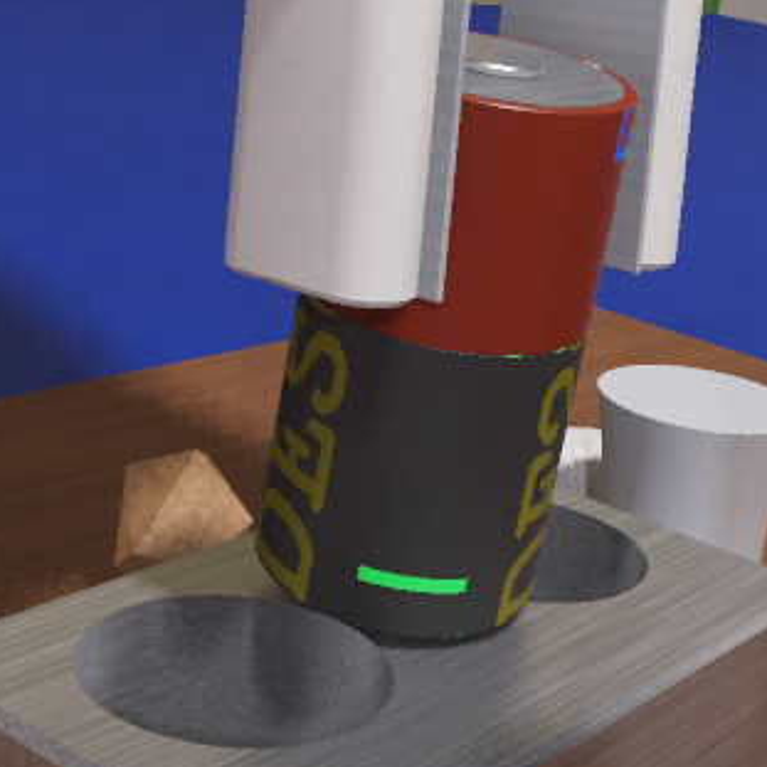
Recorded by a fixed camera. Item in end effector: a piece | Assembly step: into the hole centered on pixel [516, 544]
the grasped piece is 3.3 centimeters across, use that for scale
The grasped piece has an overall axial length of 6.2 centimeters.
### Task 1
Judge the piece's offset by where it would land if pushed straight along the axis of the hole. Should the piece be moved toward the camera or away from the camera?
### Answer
away from the camera
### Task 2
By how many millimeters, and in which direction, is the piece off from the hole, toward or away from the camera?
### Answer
19 mm toward the camera
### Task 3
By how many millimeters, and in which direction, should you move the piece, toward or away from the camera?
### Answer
19 mm away from the camera
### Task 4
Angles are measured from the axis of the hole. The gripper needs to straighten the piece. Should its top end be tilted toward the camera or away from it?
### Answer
away
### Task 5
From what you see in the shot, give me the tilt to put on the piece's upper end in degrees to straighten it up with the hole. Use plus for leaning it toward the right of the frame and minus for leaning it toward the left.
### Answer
-4°
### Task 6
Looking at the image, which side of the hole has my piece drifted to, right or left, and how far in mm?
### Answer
Left, 15 mm
